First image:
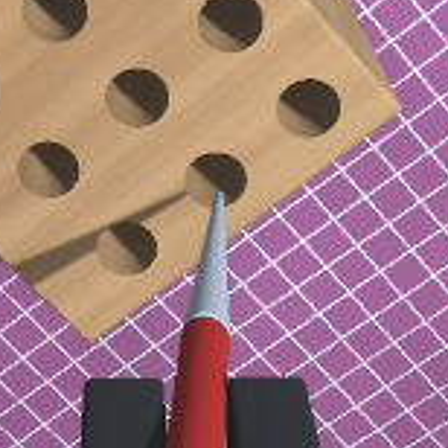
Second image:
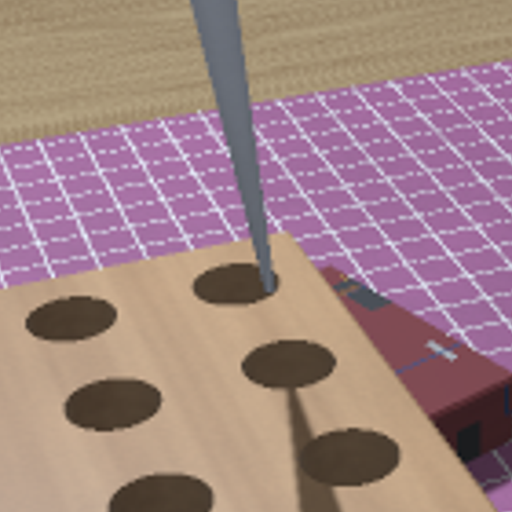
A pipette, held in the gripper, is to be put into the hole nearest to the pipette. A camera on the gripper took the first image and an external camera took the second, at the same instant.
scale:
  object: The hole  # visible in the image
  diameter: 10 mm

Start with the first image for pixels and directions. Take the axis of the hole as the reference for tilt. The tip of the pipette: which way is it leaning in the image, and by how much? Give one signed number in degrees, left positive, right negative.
-4.5°
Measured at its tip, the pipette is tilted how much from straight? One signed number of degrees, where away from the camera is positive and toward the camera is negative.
+6.2°
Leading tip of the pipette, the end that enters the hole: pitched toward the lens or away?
Away
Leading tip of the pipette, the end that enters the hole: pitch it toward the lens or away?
Toward the lens
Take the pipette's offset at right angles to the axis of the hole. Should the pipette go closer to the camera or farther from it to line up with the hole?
Farther
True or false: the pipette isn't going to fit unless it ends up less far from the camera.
False
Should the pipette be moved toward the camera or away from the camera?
away from the camera
